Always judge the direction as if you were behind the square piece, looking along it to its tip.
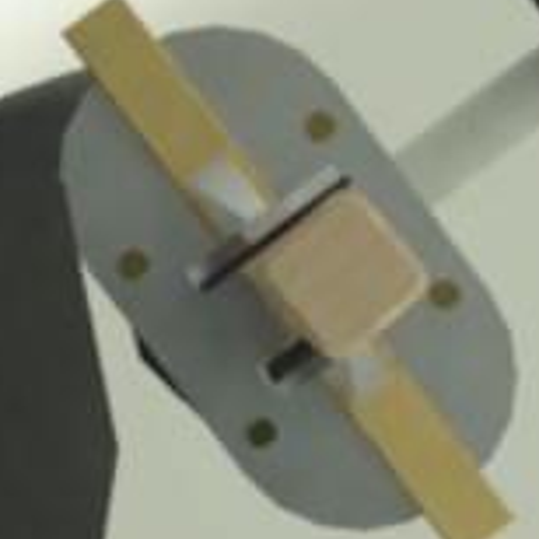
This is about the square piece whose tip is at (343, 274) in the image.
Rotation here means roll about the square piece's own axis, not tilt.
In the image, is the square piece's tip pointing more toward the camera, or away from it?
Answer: toward
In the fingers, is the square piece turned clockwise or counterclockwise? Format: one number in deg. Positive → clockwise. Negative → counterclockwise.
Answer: 4.3
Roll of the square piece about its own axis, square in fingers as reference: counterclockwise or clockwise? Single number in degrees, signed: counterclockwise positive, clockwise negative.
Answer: -4.3
